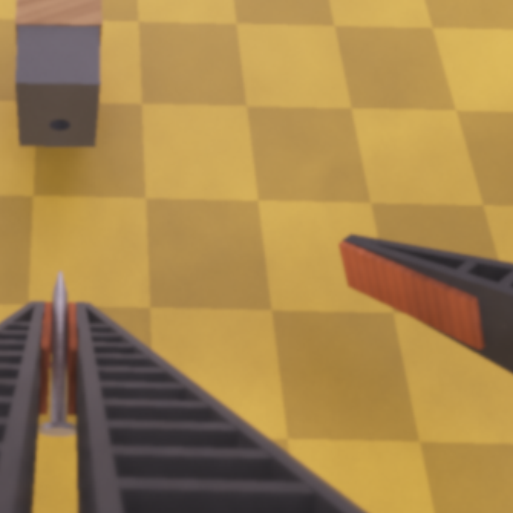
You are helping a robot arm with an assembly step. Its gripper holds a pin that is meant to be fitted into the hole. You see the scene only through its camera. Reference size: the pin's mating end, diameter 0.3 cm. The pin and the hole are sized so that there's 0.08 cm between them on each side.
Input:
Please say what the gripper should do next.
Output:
It's lined up and straight, so push it straight in.
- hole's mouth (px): [59, 125]
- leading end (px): [60, 271]
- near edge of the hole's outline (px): [59, 119]
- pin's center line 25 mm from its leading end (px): [58, 405]
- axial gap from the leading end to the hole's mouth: 33 mm
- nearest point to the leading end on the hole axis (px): [58, 271]
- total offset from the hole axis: 0 mm
